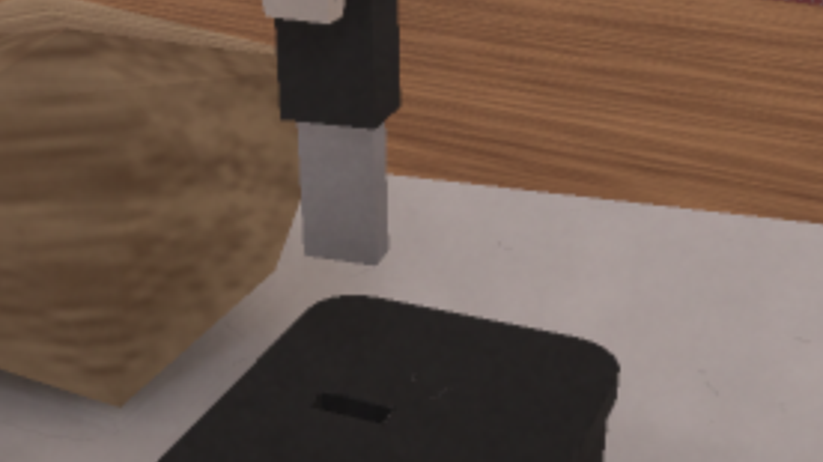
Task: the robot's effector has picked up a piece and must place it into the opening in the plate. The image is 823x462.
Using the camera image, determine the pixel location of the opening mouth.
(351, 406)
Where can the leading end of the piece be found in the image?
(346, 254)
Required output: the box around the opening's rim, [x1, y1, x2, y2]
[309, 390, 394, 422]
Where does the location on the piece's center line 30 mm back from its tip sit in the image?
(337, 41)
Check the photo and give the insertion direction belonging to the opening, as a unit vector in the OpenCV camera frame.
[0.01, 0.93, 0.37]
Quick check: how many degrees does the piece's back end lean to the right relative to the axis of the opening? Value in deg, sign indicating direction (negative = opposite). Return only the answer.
-3
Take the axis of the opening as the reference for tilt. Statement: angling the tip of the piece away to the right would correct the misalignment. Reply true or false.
false
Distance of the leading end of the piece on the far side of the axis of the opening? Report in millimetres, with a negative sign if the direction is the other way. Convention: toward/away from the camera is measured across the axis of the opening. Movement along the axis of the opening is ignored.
1.0
